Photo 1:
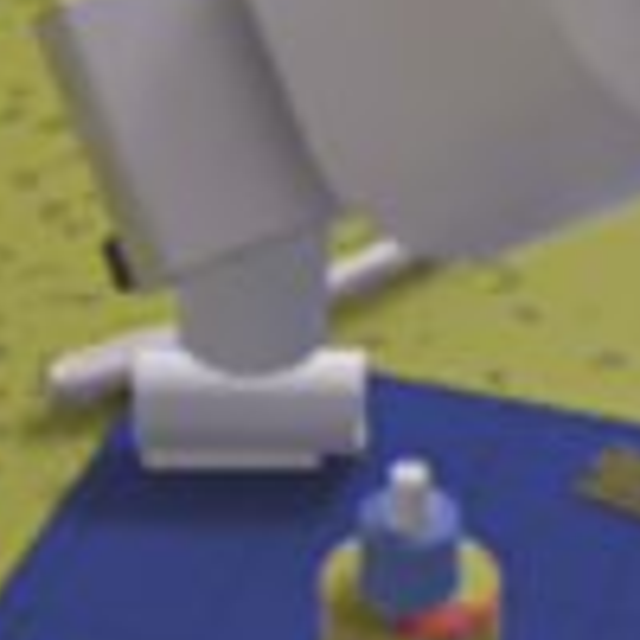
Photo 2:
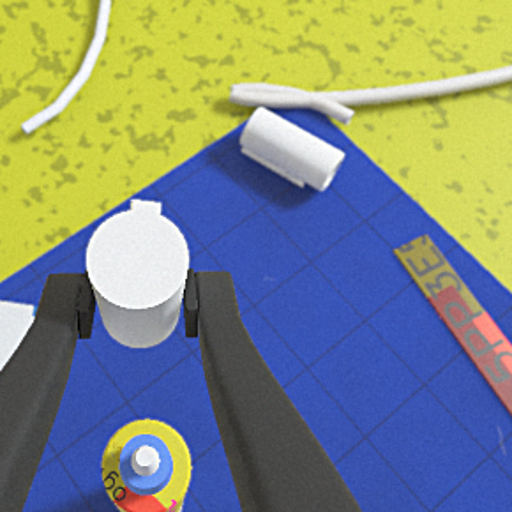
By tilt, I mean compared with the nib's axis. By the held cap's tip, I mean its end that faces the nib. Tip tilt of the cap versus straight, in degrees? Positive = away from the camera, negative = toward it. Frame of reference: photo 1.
+4.4°

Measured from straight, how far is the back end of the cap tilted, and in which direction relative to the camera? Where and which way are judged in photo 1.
4.4°, toward the camera

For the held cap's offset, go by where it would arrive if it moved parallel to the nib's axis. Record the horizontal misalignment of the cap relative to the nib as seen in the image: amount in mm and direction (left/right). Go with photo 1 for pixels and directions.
17.1 mm left

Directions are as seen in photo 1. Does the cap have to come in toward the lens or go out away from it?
in

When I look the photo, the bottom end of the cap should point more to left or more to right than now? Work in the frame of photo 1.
right
